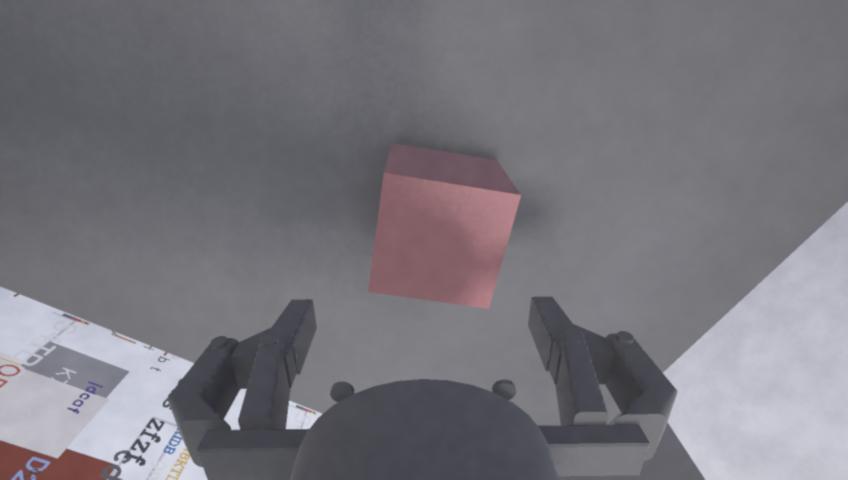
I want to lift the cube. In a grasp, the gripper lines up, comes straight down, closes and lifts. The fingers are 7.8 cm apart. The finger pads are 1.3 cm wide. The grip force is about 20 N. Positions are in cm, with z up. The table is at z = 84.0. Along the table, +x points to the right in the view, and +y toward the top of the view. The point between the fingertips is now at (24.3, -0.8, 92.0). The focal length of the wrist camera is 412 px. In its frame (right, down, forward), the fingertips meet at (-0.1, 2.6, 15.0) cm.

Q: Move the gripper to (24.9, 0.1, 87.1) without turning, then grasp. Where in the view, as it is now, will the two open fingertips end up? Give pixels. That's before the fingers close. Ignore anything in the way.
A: (350, 235) and (518, 233)

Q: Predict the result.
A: It's held firmly, and lifts cleanly.

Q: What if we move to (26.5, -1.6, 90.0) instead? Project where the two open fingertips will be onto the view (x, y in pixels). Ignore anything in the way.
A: (379, 300) and (567, 298)

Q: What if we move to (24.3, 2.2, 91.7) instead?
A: (307, 234) and (536, 232)

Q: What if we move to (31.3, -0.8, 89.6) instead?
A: (495, 278) and (681, 276)

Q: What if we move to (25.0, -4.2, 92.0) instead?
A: (341, 383) and (537, 380)
